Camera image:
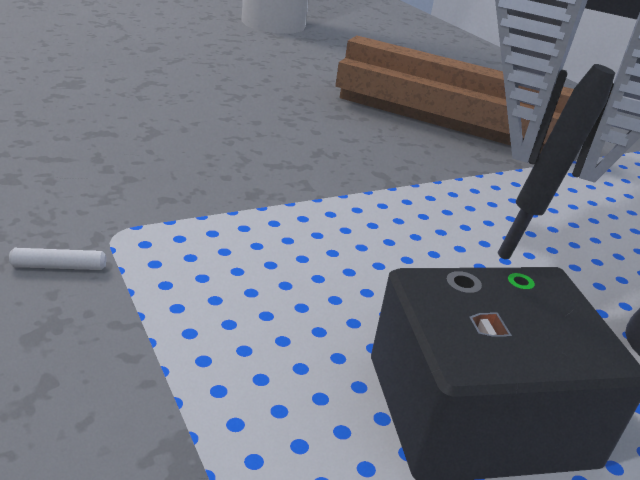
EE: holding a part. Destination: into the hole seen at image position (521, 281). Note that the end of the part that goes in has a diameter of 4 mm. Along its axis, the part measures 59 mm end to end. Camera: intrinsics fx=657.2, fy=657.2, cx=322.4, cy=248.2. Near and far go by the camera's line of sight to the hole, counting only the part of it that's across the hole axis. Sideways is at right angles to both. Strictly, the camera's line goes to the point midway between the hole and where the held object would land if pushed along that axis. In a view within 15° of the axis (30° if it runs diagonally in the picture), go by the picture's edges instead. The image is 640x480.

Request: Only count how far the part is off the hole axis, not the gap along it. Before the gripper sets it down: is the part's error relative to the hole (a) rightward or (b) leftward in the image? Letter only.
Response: b
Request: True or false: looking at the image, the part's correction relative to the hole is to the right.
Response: True
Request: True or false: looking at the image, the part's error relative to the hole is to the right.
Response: False
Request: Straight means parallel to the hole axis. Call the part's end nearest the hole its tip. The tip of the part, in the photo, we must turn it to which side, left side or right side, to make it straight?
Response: right
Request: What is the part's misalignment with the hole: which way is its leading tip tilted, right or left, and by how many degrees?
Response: Left, 8 degrees
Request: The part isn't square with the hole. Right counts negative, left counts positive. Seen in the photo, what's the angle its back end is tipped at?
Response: -8°
